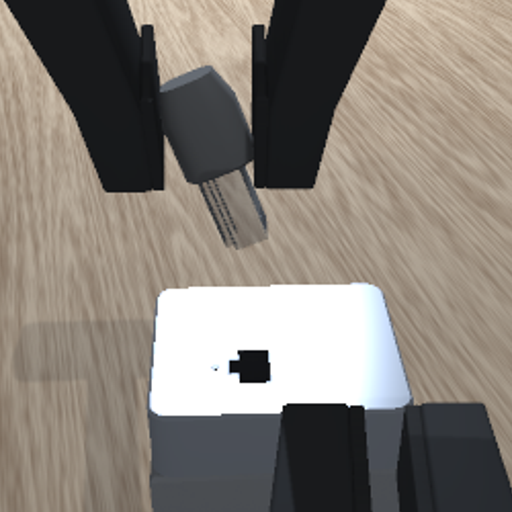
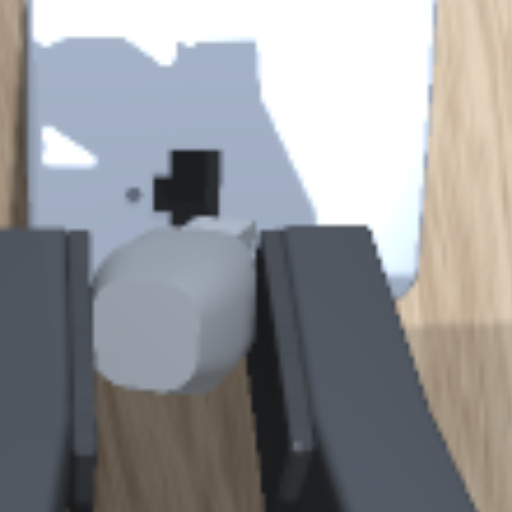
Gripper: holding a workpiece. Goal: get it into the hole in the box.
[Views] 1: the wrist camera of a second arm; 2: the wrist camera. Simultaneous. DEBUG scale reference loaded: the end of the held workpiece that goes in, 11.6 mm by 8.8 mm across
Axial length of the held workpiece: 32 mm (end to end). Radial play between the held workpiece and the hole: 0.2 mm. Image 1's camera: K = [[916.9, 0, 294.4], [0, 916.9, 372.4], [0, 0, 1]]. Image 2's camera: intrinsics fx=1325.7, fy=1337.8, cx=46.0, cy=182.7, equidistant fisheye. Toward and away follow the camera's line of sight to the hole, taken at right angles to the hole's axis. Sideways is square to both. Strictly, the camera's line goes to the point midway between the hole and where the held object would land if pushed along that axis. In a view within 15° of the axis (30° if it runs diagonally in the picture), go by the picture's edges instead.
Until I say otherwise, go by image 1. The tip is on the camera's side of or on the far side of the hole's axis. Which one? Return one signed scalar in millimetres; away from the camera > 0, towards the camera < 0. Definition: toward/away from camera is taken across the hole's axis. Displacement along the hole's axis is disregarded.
0.7
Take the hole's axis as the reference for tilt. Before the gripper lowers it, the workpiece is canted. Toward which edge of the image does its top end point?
Left
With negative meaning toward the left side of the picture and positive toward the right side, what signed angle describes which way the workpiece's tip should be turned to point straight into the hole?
-21°
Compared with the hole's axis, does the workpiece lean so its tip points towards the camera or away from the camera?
Towards
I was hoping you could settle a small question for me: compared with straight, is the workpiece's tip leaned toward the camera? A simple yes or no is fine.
Yes
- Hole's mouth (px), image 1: (254, 366)
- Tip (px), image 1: (252, 234)
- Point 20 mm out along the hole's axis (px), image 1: (253, 288)
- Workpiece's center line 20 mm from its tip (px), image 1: (212, 141)
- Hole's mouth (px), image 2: (194, 193)
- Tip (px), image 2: (225, 268)
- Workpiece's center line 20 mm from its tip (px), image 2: (179, 306)
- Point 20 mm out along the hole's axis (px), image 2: (212, 240)
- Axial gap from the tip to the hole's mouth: 32.2 mm
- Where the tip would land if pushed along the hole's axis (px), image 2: (194, 188)
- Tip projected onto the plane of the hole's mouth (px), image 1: (253, 364)
